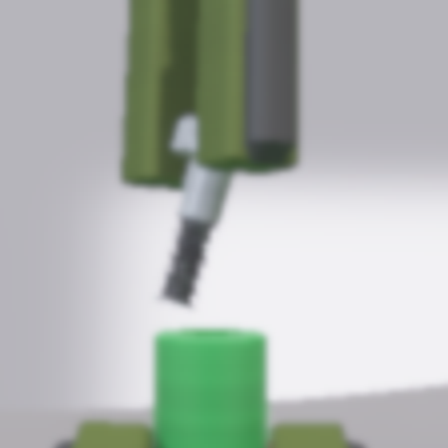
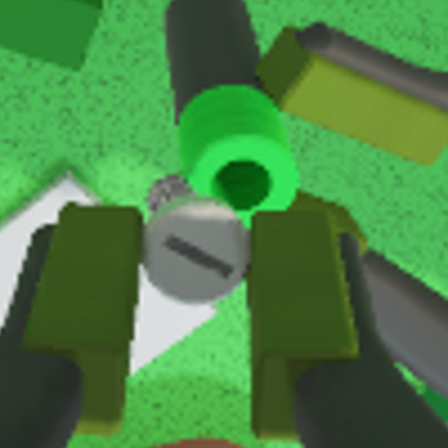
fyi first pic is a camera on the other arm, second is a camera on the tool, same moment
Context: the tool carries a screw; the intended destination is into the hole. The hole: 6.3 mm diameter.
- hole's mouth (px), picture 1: (211, 331)
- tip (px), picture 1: (174, 305)
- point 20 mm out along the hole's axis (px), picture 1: (212, 134)
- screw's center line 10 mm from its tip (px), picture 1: (199, 215)
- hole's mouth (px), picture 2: (241, 185)
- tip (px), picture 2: (170, 197)
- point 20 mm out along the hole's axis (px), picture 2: (264, 295)
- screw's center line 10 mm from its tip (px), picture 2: (183, 225)
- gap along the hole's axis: 2.1 mm
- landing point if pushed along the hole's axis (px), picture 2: (169, 187)
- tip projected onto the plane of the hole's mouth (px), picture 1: (174, 325)
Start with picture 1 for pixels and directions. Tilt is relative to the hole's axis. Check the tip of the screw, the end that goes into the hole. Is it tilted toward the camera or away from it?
Toward the camera
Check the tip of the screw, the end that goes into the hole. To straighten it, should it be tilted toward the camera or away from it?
Away from it
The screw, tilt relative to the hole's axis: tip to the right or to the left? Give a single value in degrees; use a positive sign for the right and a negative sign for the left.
-15
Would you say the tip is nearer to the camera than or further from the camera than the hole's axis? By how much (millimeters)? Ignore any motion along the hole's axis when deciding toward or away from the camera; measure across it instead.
further, 6.2 mm
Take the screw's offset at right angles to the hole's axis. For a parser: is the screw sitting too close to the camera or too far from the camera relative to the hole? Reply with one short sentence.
It is too far from the camera.
